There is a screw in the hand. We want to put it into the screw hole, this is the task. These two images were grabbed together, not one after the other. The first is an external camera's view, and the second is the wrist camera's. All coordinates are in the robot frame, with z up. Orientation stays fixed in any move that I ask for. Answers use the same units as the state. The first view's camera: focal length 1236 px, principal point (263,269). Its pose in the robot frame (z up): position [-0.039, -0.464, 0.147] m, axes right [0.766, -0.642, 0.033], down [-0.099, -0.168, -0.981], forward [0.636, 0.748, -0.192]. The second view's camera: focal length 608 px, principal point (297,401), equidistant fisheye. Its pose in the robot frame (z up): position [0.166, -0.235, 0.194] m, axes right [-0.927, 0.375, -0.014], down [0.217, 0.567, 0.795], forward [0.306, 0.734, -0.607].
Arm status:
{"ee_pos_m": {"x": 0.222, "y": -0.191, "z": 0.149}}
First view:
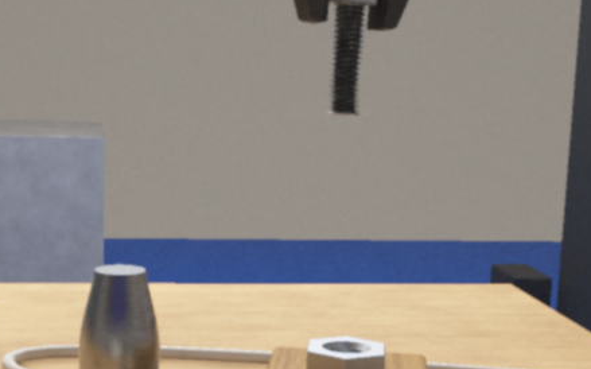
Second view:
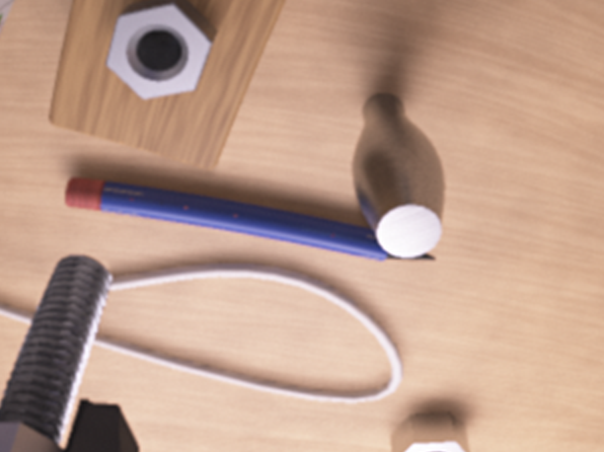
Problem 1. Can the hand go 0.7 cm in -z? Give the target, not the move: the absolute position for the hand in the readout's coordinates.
{"x": 0.222, "y": -0.191, "z": 0.142}
